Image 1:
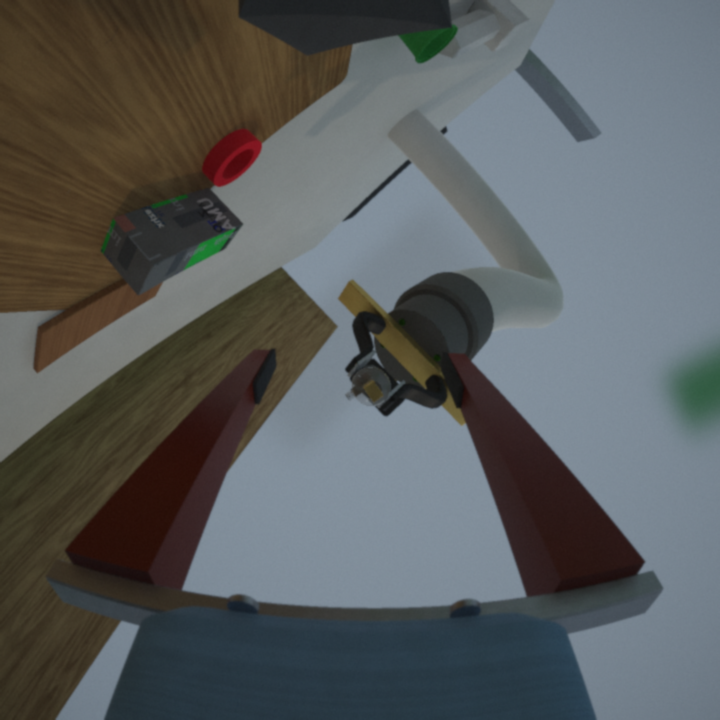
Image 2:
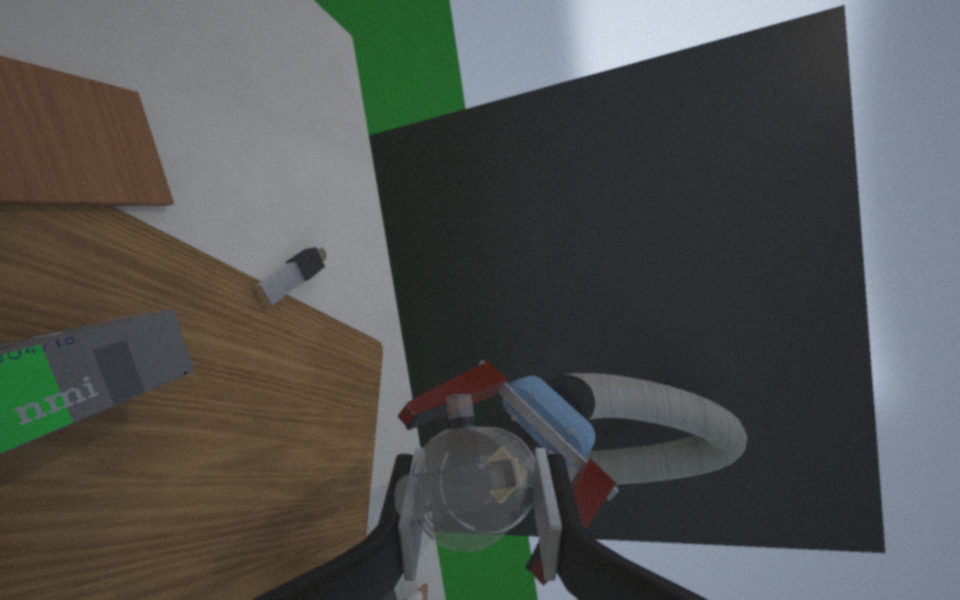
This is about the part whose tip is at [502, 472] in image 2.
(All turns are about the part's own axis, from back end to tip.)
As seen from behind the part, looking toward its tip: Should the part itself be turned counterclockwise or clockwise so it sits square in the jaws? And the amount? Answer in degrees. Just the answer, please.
Clockwise, 8 degrees
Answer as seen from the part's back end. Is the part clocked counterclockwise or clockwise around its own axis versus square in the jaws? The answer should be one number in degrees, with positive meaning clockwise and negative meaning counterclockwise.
-8
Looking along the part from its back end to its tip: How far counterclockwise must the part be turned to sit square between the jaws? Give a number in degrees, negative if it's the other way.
-8
